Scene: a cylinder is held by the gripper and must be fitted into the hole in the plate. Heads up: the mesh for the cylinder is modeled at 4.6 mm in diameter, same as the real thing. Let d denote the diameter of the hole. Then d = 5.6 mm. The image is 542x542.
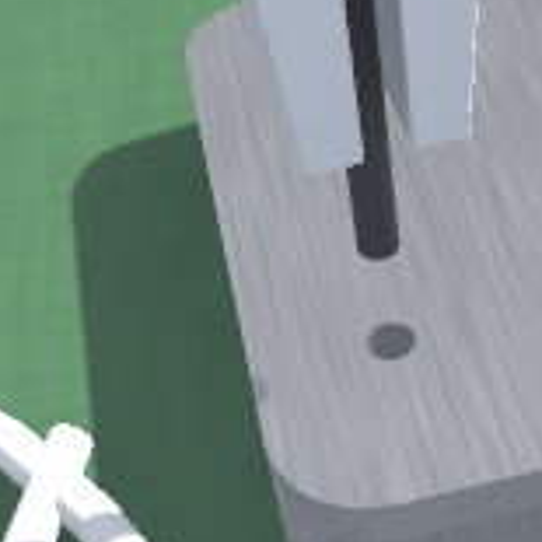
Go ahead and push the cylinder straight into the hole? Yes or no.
Yes. It's lined up and straight, so guide it straight in.
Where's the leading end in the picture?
(378, 244)
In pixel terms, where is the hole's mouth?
(390, 341)
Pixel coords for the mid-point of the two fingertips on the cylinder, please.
(355, 81)
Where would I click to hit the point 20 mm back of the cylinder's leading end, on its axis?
(359, 94)
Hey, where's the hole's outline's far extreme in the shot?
(388, 322)
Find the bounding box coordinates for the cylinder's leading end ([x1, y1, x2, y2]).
[356, 229, 400, 260]
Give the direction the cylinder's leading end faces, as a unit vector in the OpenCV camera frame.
[0.08, 0.71, 0.70]
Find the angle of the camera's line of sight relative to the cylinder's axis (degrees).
46
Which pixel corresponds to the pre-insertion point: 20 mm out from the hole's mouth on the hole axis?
(375, 211)
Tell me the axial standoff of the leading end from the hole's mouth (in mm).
14.9
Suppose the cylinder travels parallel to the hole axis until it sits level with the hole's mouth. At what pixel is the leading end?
(389, 339)
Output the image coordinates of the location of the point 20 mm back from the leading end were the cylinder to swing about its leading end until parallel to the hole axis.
(359, 94)
